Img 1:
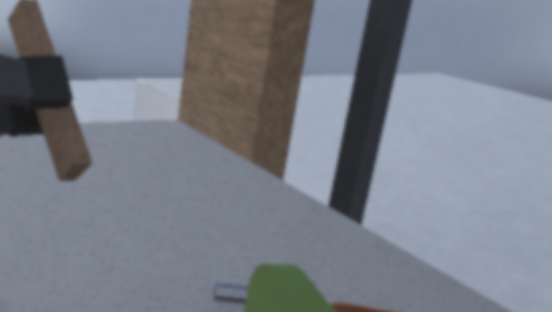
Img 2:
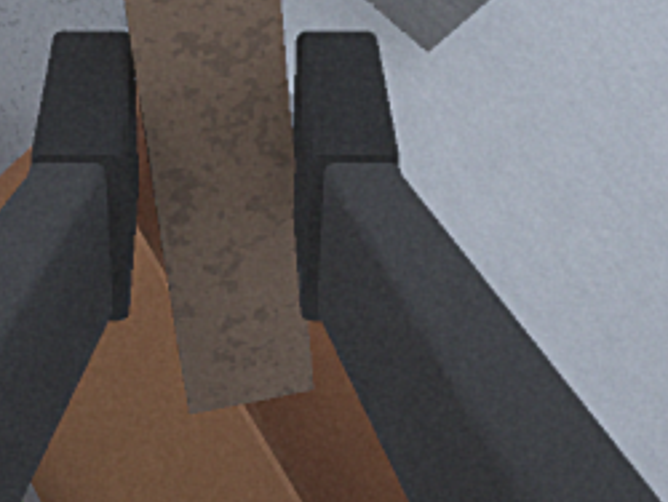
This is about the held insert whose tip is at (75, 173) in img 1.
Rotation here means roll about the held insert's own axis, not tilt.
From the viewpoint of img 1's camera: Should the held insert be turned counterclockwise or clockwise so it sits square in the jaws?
counterclockwise
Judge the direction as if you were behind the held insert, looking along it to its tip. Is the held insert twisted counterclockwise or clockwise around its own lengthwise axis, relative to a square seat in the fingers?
counterclockwise
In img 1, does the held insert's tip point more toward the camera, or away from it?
toward
